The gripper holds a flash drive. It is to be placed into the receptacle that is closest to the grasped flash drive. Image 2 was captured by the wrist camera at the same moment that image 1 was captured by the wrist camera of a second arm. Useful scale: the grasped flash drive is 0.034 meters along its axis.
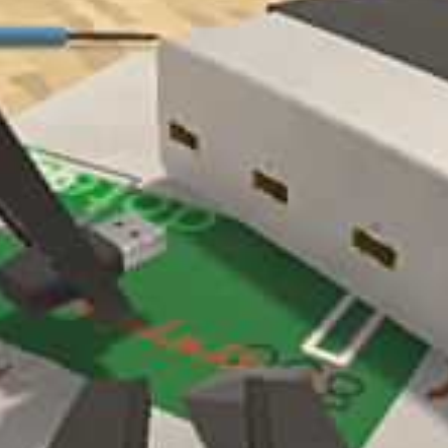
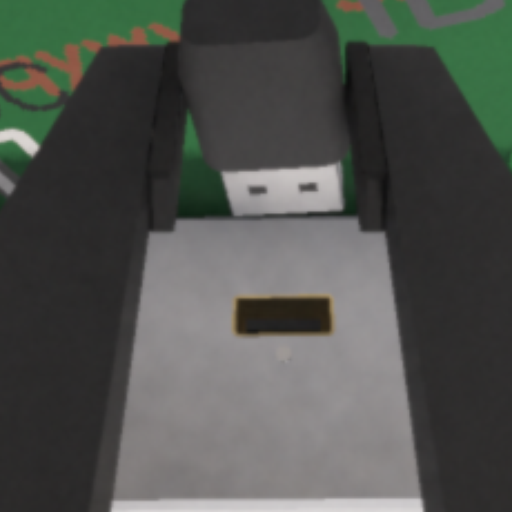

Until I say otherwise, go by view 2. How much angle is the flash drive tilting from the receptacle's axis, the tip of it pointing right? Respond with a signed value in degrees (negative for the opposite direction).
5
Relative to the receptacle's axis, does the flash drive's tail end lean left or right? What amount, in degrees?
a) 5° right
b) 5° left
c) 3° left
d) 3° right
b
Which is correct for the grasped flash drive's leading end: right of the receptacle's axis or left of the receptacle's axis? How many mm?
0.9 mm right
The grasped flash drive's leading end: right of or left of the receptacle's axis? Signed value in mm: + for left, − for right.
-0.9
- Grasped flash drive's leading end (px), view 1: [148, 229]
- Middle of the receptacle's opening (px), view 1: [270, 186]
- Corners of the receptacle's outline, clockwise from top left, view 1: [252, 167], [288, 187], [287, 206], [252, 185]
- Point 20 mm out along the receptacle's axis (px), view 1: [198, 213]
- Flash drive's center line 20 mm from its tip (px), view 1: [70, 264]
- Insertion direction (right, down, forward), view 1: [0.80, -0.35, 0.48]
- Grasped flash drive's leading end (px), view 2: [288, 195]
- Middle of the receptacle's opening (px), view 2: [283, 315]
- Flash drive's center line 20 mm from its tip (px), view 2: [267, 97]
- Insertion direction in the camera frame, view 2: [0.02, 0.62, 0.78]
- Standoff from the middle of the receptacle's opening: 32.4 mm
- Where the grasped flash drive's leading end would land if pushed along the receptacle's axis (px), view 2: [290, 316]
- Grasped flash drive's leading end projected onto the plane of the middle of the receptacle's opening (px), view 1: [267, 184]
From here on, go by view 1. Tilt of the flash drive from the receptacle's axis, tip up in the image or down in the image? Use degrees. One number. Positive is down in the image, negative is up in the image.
-3
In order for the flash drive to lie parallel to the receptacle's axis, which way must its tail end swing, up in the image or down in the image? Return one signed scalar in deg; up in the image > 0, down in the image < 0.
3
